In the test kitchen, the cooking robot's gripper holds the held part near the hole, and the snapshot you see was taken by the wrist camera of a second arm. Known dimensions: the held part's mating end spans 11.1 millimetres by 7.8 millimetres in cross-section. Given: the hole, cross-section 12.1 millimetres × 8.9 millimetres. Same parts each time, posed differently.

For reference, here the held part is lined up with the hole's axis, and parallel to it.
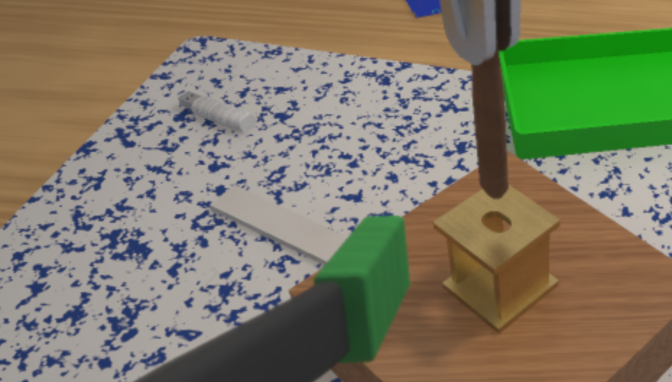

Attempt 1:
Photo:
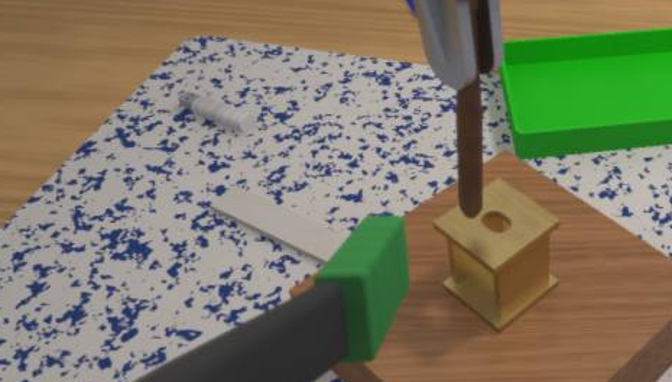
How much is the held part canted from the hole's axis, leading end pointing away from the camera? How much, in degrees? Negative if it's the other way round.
2
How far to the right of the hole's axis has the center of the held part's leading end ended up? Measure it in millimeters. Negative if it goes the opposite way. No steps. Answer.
-9
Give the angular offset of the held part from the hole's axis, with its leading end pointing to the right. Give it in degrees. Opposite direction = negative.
-3
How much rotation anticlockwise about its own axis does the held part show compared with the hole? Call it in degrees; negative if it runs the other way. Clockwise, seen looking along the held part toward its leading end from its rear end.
-32
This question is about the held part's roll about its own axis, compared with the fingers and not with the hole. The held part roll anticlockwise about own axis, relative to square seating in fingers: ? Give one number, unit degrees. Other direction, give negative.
-32
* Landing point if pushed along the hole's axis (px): (472, 230)

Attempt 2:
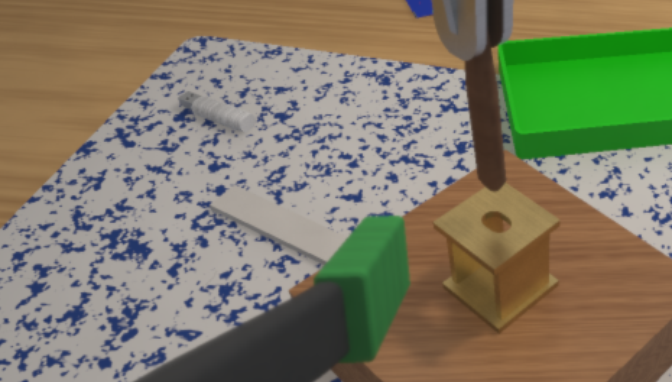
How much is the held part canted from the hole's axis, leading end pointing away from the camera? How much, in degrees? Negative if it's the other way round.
2
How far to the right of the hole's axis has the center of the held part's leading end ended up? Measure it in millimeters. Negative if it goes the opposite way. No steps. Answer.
0
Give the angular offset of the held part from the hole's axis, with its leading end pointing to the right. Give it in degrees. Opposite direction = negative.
2
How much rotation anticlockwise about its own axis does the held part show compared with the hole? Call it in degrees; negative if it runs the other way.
0
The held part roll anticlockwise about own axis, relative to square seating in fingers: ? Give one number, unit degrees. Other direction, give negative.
0
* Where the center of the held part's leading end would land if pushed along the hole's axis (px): (494, 214)

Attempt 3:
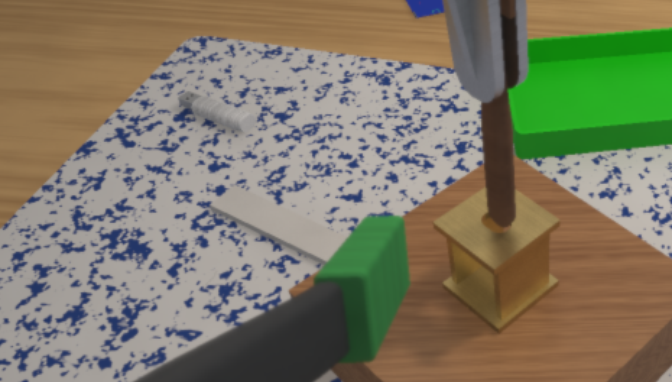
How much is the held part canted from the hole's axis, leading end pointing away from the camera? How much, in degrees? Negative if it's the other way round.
0
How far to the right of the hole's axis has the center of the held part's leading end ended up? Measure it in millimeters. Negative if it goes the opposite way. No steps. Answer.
2
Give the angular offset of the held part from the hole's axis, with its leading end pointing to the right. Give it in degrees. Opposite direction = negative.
0
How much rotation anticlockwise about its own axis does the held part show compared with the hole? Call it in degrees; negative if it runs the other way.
0
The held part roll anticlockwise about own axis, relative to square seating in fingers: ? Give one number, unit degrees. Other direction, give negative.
0
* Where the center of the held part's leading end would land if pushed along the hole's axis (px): (502, 226)
